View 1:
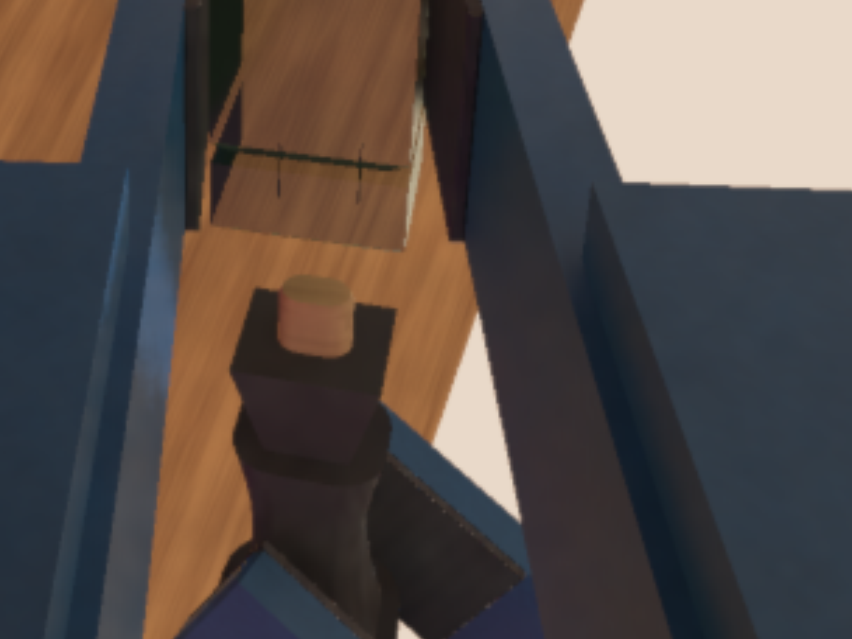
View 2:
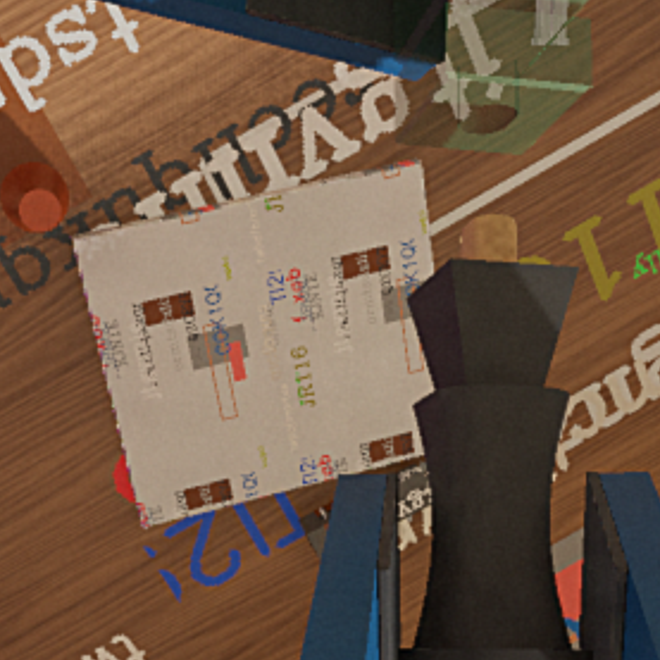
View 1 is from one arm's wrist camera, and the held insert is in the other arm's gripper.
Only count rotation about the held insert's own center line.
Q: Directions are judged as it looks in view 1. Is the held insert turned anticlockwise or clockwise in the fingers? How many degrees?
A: Anticlockwise, 18°
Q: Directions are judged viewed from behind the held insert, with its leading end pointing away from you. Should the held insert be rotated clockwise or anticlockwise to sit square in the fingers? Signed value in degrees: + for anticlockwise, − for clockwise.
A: 18
